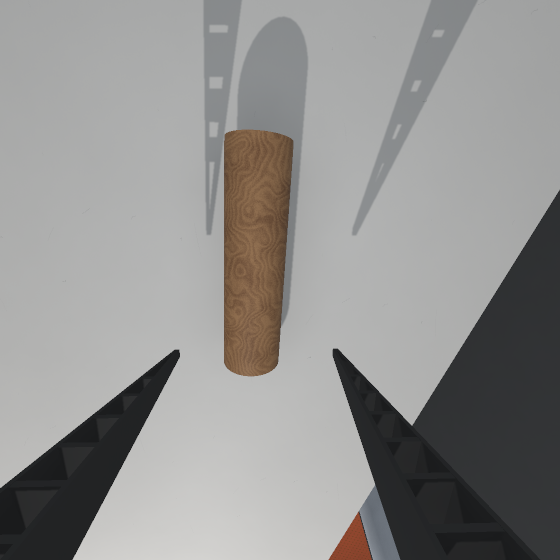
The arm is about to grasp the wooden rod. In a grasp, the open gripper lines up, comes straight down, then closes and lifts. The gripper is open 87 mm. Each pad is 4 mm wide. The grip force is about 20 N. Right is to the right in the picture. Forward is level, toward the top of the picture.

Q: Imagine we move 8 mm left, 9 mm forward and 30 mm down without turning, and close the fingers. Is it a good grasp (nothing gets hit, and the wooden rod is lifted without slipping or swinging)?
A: Yes

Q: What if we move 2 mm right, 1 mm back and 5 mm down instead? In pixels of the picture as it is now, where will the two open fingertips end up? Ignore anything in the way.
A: (186, 349) and (333, 348)
